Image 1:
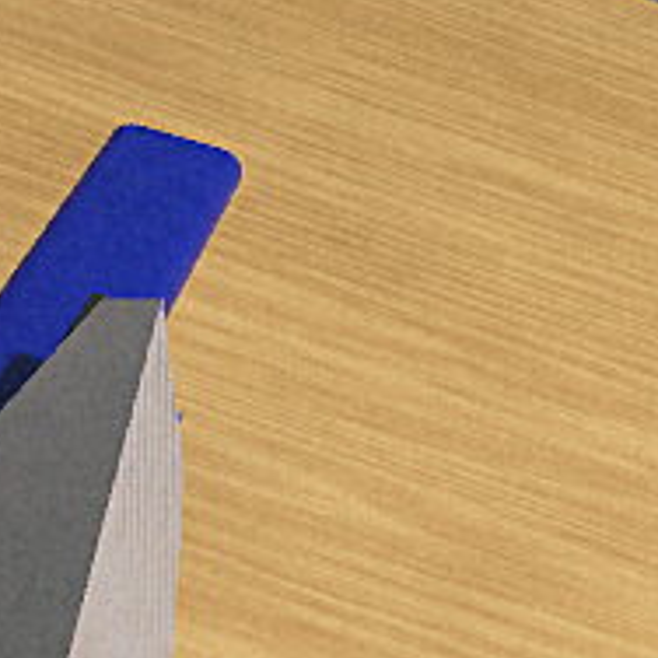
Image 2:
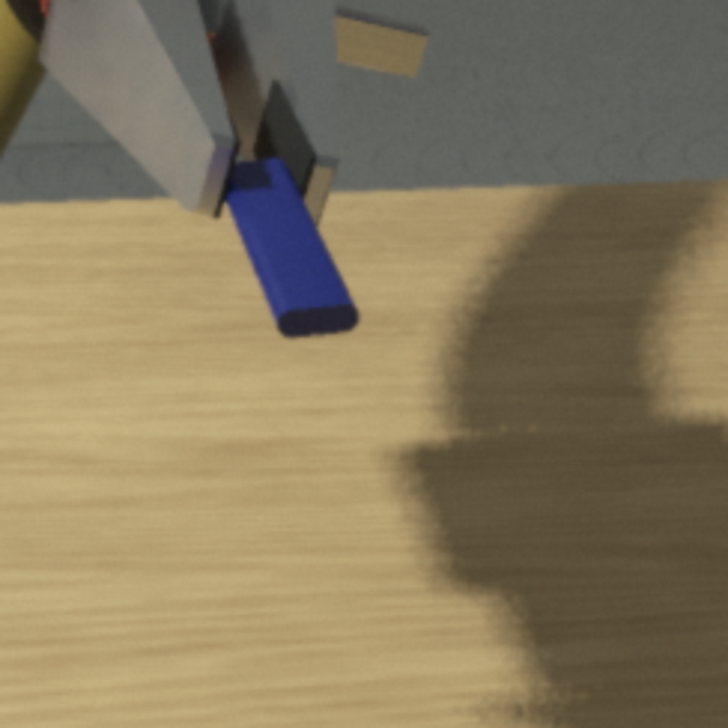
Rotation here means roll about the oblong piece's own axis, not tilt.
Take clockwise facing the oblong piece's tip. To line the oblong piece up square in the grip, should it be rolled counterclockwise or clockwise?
Clockwise
